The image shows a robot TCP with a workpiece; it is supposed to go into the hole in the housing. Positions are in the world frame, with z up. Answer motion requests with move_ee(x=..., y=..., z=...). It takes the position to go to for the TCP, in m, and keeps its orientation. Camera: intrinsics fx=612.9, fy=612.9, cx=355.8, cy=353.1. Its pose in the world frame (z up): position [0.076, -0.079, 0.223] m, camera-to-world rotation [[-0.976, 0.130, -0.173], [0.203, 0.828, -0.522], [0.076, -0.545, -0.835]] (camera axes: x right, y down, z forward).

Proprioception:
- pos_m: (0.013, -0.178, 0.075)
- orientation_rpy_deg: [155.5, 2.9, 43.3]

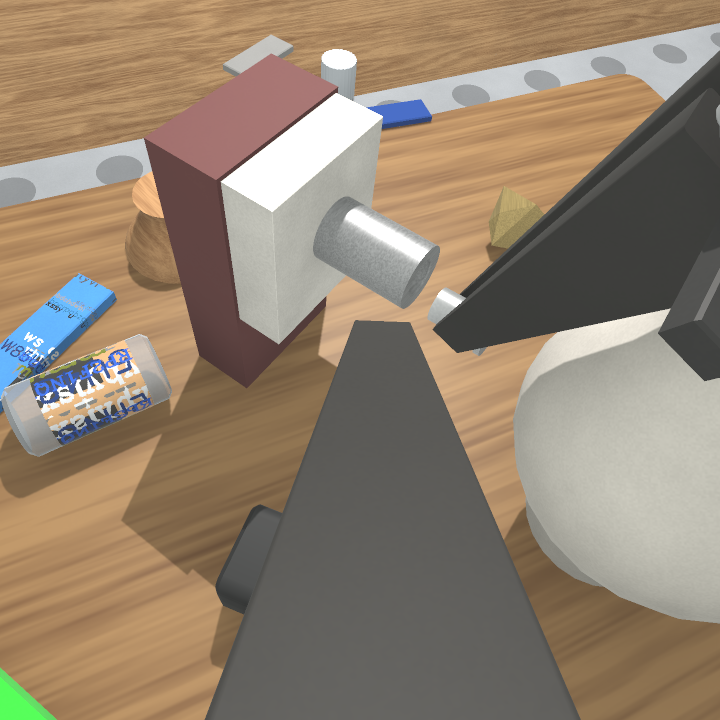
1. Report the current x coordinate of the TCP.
0.013
